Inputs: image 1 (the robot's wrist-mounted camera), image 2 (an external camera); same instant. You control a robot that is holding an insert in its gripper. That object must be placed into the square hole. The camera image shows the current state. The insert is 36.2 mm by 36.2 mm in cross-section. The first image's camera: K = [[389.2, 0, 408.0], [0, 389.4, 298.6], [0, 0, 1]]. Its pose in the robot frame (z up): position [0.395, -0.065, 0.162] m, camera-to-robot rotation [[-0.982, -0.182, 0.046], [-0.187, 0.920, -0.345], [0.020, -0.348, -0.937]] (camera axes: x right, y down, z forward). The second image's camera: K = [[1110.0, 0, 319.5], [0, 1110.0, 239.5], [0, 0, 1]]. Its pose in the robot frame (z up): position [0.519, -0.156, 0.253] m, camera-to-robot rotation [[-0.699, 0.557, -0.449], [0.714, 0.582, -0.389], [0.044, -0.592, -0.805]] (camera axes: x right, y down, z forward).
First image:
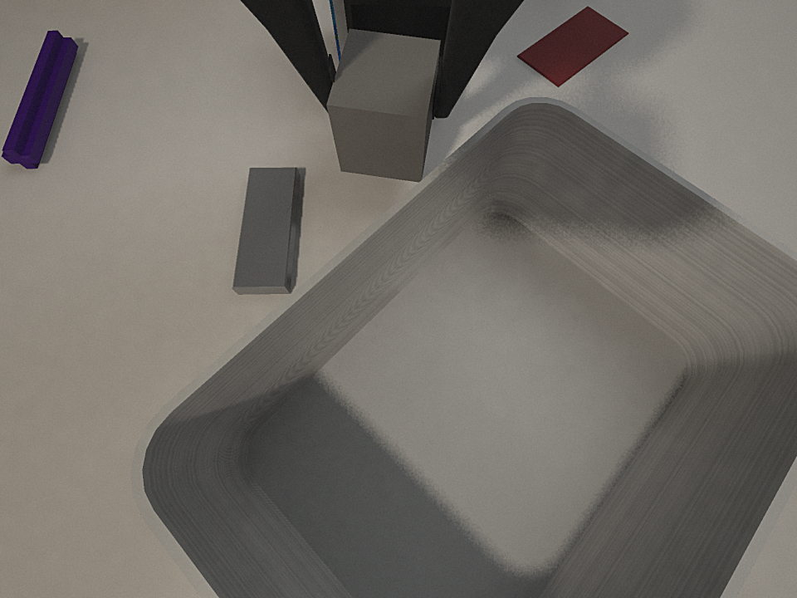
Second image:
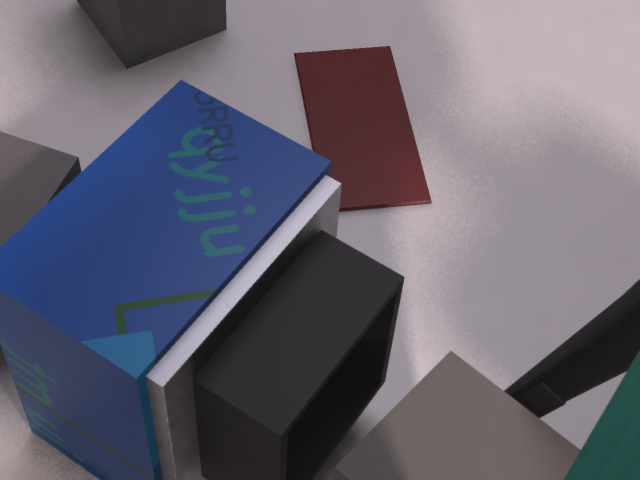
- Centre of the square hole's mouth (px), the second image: (339, 405)
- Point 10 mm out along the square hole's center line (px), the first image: (400, 69)

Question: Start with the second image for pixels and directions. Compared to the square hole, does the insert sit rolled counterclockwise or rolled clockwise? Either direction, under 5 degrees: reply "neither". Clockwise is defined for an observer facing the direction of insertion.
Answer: neither

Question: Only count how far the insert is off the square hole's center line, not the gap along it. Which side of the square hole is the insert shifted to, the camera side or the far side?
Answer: The camera side, 1.1 mm.

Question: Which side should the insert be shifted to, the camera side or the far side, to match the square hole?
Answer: The far side, 1.1 mm.

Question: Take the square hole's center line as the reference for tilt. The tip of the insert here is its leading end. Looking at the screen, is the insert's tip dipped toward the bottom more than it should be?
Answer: No
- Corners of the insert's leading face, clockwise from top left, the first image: (349, 28), (440, 40), (433, 114), (358, 104)
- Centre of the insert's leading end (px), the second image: (386, 446)
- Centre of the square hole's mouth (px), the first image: (401, 53)
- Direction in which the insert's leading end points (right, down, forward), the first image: [0.15, -0.93, 0.35]
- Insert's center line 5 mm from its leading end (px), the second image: (404, 461)
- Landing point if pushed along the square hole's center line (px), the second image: (333, 413)
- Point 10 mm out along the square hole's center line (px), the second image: (377, 429)
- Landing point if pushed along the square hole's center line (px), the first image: (395, 52)
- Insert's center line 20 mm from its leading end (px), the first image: (387, 110)
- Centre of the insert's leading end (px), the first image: (395, 75)

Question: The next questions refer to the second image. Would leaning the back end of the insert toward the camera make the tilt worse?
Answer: Yes

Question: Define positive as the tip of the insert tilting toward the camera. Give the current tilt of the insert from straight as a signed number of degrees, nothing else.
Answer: -4
